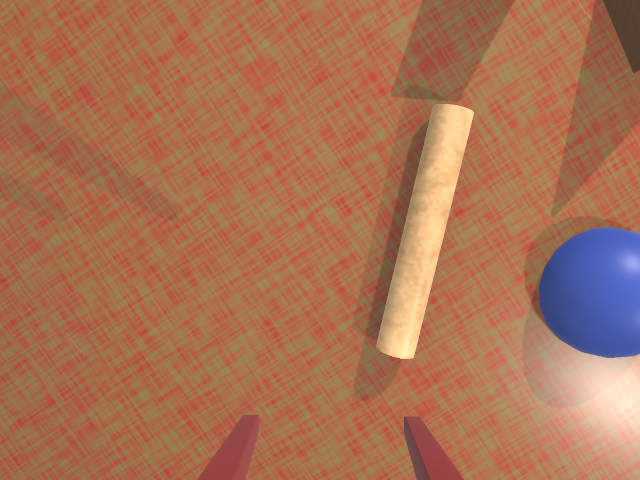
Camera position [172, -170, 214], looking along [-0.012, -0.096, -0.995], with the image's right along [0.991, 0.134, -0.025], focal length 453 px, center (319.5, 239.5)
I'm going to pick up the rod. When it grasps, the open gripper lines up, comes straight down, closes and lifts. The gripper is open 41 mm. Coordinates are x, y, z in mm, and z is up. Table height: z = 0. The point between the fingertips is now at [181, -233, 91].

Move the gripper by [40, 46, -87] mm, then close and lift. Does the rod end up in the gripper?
Yes

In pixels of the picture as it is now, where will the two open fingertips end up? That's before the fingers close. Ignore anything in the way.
[386, 248] and [475, 248]
